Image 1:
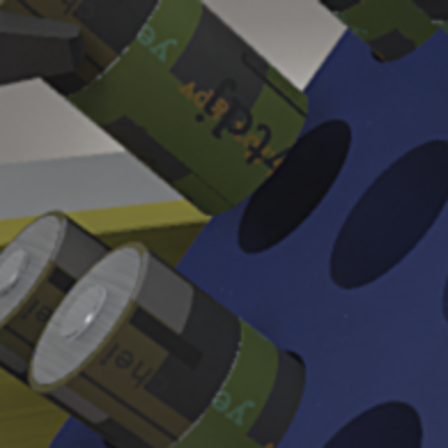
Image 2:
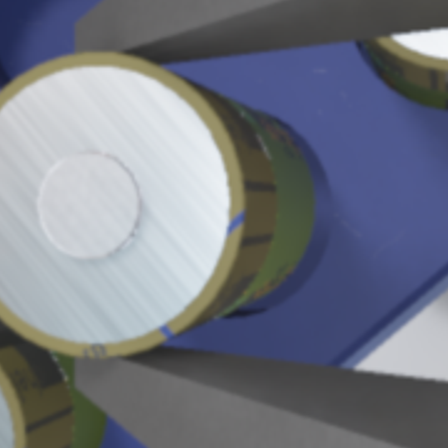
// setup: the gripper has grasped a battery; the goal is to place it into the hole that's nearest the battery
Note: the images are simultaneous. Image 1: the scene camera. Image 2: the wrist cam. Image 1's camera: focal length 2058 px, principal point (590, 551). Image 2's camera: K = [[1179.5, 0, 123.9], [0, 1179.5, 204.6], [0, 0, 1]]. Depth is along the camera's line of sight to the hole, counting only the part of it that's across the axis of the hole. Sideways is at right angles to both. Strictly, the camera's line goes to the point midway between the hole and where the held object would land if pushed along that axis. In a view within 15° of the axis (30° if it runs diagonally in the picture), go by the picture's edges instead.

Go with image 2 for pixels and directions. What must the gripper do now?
It's lined up and straight, so guide it straight in.
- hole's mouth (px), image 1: (293, 186)
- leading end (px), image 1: (254, 154)
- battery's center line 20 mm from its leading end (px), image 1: (182, 92)
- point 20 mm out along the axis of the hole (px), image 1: (222, 127)
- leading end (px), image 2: (210, 205)
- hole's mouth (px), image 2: (225, 211)
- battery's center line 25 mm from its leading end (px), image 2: (172, 205)
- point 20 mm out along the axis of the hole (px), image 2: (201, 208)
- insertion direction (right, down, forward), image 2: [0.26, 0.03, 0.96]
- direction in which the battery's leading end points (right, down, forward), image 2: [0.28, 0.00, 0.96]
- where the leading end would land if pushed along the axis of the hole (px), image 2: (223, 207)
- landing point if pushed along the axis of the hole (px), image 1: (294, 187)
